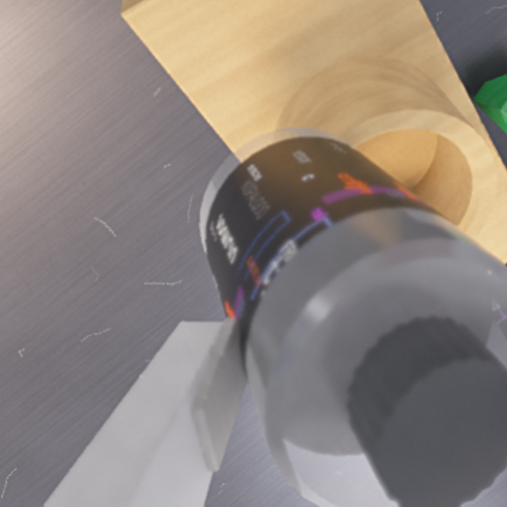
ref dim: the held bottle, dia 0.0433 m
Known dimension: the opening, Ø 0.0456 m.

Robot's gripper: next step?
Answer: Tilt the held bottle's tail end 9.0° left and 12.0° to the far side, pivoting on its leading end. Shift the held bottle 26.2 mm right and 17.6 mm to the far side. Then slide it straight in.
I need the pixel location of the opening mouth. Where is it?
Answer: (399, 205)
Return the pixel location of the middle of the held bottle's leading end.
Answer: (290, 210)
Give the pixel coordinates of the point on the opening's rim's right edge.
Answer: (473, 172)
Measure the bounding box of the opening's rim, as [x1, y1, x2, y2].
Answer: [318, 132, 475, 272]
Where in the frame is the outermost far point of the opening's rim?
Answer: (421, 262)
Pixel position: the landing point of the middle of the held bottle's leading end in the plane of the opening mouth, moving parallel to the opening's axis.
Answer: (287, 197)
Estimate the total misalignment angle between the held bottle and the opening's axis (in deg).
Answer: 15.0°
